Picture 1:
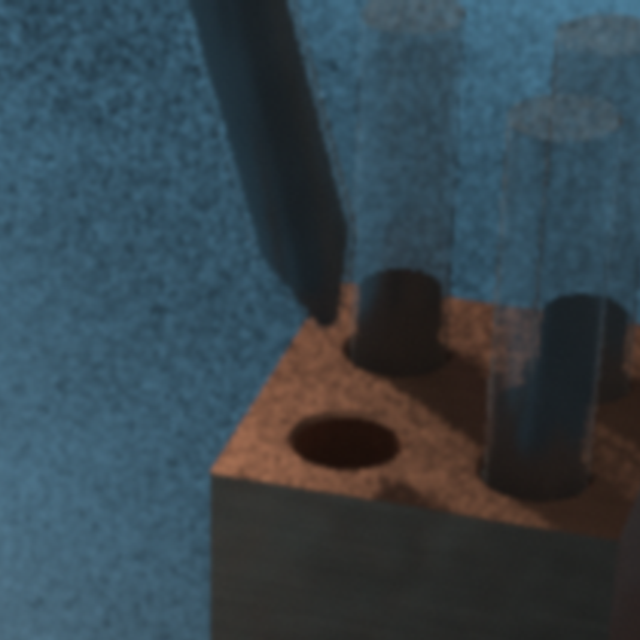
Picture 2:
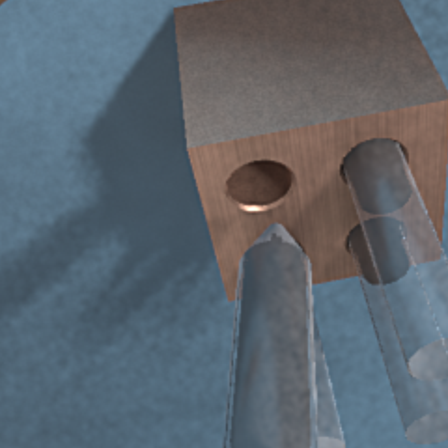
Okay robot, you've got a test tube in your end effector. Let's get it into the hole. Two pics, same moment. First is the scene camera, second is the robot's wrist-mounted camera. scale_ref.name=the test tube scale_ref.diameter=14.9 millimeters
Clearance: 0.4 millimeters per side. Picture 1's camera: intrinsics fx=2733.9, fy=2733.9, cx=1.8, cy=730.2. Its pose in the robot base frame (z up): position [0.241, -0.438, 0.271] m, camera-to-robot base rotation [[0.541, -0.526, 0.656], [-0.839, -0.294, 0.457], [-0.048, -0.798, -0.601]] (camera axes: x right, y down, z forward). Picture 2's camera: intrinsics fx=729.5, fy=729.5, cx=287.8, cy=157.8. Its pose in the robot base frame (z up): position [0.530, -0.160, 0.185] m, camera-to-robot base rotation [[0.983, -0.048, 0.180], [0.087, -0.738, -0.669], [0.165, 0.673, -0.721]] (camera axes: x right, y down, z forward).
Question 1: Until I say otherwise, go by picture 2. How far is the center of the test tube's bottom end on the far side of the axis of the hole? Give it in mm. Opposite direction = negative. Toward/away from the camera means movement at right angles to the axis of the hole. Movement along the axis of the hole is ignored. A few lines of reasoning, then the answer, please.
Picture 2: tip at [275, 230], hole at [260, 186]
Picture 1: tip at [328, 324], hole at [347, 439]
Let g be the gap along the axis, d the offset away from picture 2's camera, and s the offset to the right in picture 2
s ≈ 1.5 mm
In picture 2 it looks 10.1 mm out along the axis: 0.71 g + 0.7 d = 10.1
In picture 1 it looks 16.5 mm out along the axis: 0.86 g - 0.13 d + 0.5 s = 16.5
Solving: g = 17.8 mm, d = -3.6 mm
Answer: -3.6

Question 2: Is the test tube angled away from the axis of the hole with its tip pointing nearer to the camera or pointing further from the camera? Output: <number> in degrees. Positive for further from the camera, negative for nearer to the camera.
13

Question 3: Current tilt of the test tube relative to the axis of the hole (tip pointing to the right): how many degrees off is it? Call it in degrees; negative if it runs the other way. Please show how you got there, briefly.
Tip at [275, 230]
50 mm back along its center line: [271, 415]
If it were straight, that would be at [320, 446]
The difference has a component of 40.9 px to the left
At about 6.0 px/mm, that's 40.9 / 6.0 = 6.8 mm
Its tail end leans asin(6.8 / 50) = 8° that way, so its tip points to the right
Answer: 8
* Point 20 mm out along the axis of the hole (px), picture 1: [350, 319]
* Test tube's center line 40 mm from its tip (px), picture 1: [260, 80]
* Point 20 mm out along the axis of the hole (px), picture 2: [272, 249]
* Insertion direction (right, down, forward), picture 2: [-0.16, -0.67, 0.72]
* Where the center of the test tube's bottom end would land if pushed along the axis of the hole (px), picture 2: [264, 174]
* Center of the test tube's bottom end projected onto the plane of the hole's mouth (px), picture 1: [325, 430]

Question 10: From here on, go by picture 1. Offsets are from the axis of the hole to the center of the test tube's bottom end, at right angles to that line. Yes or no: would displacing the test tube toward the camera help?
Yes

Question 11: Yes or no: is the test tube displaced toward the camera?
No
